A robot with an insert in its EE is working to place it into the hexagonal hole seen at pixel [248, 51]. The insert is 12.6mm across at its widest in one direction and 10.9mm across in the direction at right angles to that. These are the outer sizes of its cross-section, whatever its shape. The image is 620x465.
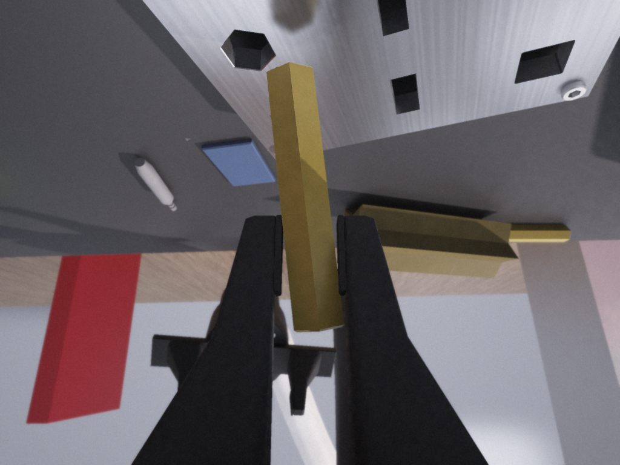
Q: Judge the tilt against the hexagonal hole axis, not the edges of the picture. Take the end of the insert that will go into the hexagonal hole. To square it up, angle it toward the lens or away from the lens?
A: Away from the lens
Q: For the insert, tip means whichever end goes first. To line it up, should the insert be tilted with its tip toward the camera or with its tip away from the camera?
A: Tilt it 12° with its tip away from the camera.
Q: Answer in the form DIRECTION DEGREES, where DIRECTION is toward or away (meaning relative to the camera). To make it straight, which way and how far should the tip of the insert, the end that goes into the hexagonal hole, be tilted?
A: away 12
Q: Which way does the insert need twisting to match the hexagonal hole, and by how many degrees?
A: Counterclockwise, 19°
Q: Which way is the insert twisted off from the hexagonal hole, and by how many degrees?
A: Clockwise, 19°
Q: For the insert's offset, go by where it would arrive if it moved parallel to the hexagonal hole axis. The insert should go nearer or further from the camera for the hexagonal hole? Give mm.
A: Further, 4.3 mm.
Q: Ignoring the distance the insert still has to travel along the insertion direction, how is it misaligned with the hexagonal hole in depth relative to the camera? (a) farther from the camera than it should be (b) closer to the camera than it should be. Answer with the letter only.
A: b
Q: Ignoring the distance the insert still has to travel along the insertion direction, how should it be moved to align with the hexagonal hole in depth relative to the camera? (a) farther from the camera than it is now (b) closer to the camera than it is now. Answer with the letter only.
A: a
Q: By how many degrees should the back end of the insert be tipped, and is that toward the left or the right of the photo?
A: 7°, toward the left.
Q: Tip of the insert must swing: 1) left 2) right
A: 2
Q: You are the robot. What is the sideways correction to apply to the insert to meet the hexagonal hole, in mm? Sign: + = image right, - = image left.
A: -10.4 mm
